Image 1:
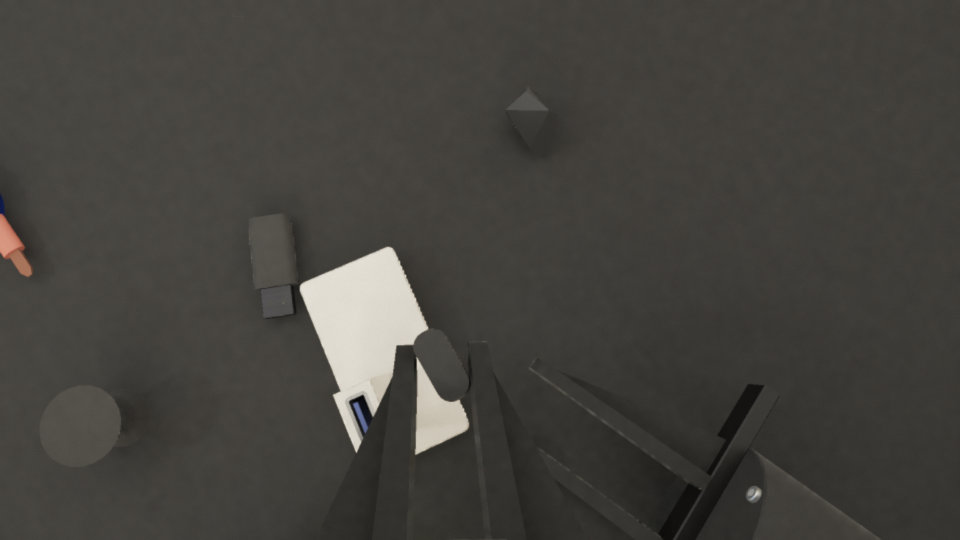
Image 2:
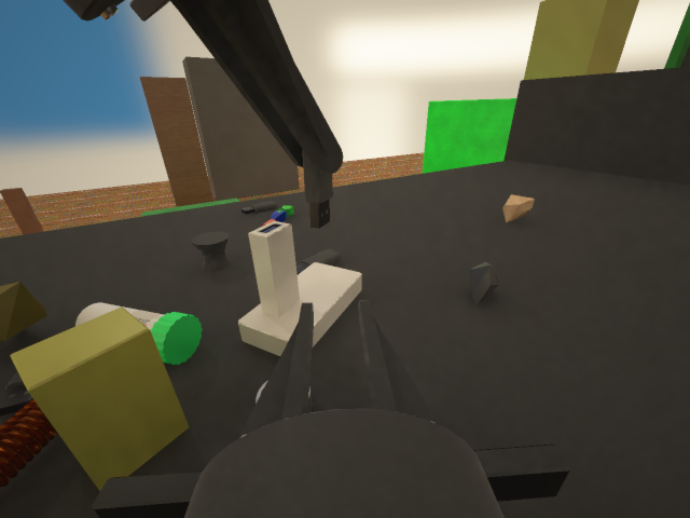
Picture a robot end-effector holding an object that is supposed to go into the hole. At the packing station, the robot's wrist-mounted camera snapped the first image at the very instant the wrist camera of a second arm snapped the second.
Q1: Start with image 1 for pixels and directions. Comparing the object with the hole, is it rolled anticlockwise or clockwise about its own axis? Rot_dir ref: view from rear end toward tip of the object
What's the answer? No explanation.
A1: Anticlockwise

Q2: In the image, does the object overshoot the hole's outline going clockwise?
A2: No.

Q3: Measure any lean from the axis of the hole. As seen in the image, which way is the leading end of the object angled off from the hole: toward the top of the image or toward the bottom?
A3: bottom

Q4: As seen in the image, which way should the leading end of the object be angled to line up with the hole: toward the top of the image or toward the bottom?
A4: top

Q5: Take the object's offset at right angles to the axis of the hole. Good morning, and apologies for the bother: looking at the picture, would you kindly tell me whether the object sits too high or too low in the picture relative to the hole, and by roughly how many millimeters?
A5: Too high, by 14.5 mm

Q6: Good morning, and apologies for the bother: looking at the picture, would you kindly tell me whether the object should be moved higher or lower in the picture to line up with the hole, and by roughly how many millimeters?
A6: Lower, by 14.5 mm

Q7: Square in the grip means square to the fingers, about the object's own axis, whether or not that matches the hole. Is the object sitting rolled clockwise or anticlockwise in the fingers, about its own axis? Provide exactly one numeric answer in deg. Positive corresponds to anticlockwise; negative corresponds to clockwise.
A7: +28

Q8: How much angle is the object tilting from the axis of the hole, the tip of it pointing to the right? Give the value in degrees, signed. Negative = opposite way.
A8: +1

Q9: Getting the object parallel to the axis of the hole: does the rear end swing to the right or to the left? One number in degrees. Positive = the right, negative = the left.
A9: +1

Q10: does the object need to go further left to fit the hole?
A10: yes

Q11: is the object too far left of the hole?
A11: no
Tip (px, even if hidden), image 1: x=446, y=367
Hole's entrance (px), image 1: x=363, y=417
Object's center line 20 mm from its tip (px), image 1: x=444, y=366
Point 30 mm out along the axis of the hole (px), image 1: x=344, y=431
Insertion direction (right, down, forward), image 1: [-0.04, 0.16, 0.99]
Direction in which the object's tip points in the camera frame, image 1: [-0.02, 0.20, 0.98]
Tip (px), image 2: x=320, y=224
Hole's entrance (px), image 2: x=270, y=228
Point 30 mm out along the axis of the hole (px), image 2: x=261, y=166
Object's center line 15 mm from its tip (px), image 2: x=319, y=192
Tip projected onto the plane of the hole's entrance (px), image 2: x=321, y=234
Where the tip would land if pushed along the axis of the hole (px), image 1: x=446, y=366
